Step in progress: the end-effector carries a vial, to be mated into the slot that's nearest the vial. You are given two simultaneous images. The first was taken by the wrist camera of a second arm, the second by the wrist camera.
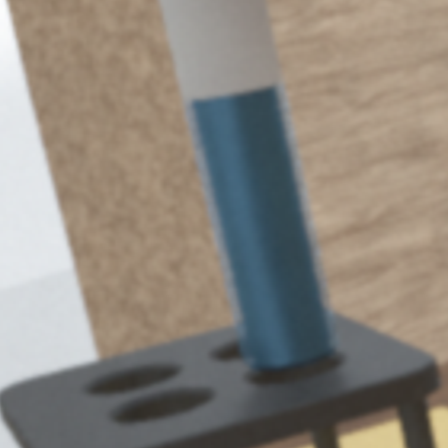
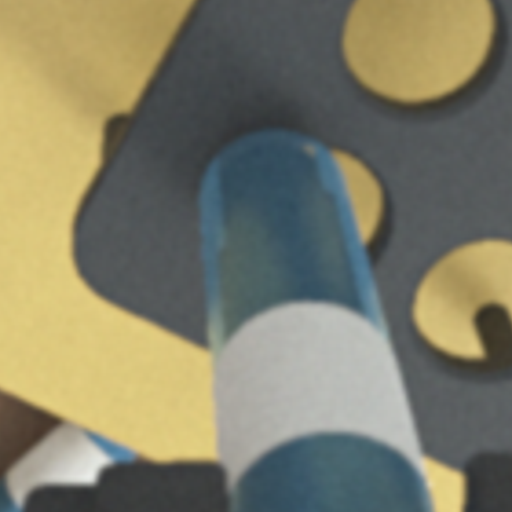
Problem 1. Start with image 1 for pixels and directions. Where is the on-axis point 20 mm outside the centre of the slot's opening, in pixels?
(267, 243)

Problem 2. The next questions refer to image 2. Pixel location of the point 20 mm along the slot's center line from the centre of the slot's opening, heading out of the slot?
(328, 304)

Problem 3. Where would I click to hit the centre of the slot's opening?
(311, 220)

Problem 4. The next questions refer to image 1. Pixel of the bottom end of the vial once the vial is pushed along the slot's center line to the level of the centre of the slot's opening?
(297, 376)

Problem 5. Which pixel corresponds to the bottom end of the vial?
(293, 358)

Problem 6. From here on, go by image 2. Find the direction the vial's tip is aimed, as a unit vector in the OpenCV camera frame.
[-0.04, -0.40, 0.92]

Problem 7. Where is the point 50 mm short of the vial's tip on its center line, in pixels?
(315, 446)

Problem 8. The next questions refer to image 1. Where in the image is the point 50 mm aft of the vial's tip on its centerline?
(218, 24)

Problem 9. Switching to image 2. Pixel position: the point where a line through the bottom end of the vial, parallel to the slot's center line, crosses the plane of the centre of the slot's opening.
(271, 185)

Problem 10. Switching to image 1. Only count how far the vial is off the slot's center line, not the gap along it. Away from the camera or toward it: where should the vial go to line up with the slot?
Away from it

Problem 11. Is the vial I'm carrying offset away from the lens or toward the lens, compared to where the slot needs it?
It's offset toward the lens.

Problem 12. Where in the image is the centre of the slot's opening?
(295, 367)

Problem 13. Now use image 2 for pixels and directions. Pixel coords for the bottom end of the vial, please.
(273, 196)
